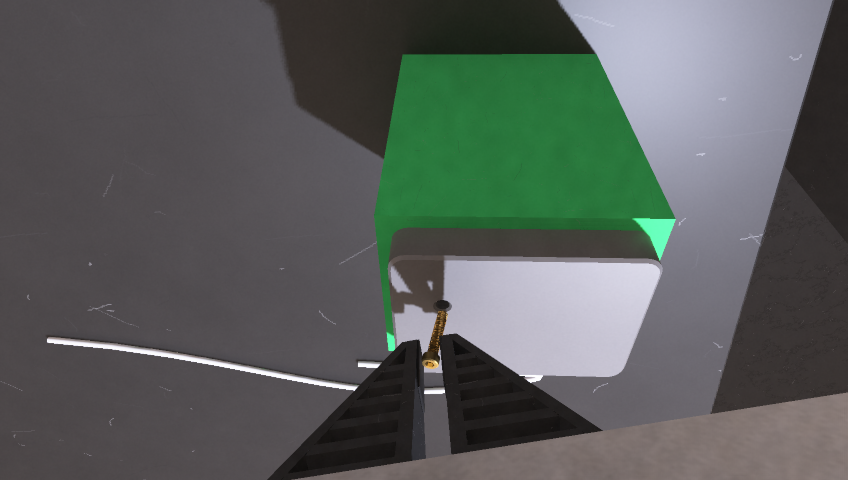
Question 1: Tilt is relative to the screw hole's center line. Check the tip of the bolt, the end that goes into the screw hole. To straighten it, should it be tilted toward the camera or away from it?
Away from it
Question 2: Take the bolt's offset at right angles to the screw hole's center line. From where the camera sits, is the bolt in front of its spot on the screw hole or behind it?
behind
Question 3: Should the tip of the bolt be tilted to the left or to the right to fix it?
The tip should be tilted to the left.
